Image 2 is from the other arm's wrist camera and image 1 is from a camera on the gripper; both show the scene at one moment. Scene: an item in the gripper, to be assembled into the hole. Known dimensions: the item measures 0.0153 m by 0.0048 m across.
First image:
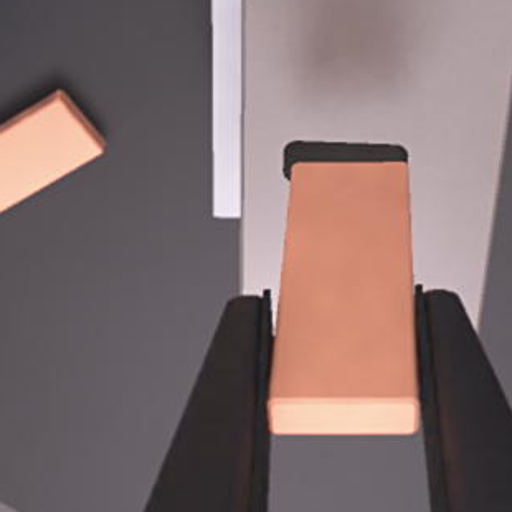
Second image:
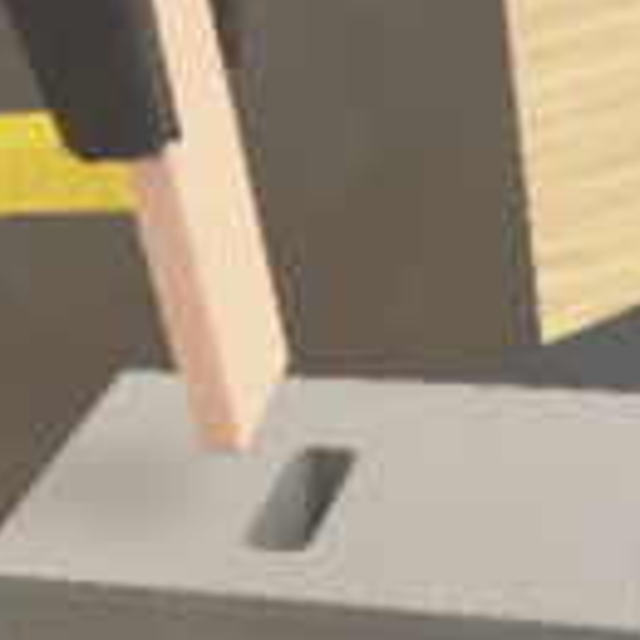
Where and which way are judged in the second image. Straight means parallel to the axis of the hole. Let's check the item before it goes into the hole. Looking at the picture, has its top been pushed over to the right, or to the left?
Left
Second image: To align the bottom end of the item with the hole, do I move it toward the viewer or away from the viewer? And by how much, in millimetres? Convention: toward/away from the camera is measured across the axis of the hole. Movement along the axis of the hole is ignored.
toward, 2.1 mm
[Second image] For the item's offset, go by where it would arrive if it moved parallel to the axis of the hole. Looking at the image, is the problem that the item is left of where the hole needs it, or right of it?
It's left of it.
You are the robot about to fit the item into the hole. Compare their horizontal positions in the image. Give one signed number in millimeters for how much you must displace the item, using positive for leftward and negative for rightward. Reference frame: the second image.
-3.6 mm
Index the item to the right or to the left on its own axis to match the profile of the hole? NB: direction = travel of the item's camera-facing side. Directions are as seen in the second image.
left
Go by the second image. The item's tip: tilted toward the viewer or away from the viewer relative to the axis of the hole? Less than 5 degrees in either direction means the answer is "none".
none
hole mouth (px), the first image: (345, 163)
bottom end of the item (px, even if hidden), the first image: (350, 176)
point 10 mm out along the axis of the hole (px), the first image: (346, 202)
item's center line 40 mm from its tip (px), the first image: (344, 369)
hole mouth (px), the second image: (302, 496)
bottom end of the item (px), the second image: (245, 404)
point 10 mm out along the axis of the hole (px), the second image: (284, 408)
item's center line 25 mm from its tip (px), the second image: (186, 166)
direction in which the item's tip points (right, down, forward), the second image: [0.17, 0.75, 0.64]
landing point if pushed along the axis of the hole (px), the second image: (263, 492)
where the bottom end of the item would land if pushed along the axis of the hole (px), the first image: (349, 138)
